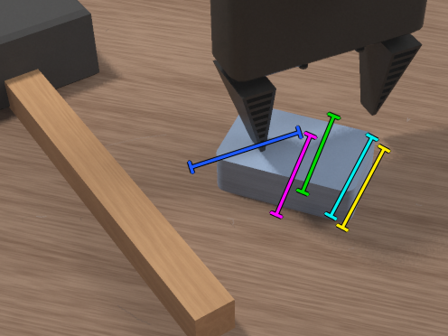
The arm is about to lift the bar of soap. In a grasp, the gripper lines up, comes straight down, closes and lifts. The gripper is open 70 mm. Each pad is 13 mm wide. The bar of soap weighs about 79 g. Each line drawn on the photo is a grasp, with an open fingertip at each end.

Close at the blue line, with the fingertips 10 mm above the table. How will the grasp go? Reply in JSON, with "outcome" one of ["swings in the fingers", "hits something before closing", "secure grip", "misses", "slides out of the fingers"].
{"outcome": "hits something before closing"}
